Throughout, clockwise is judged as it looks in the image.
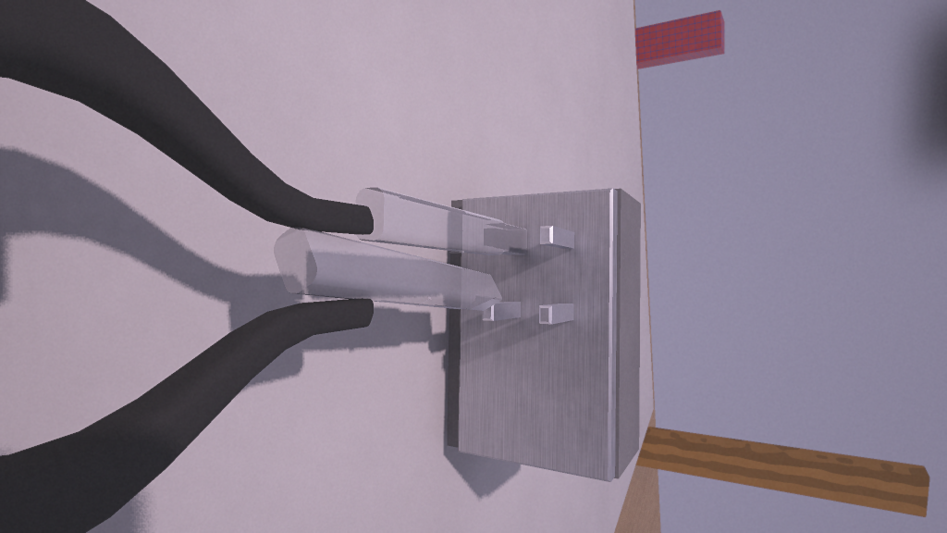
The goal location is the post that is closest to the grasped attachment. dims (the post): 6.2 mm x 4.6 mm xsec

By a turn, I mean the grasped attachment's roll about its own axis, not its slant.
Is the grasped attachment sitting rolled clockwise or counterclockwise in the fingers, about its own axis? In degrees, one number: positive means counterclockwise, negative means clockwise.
31

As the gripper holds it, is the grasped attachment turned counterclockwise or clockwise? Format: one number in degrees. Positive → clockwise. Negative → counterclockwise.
-31
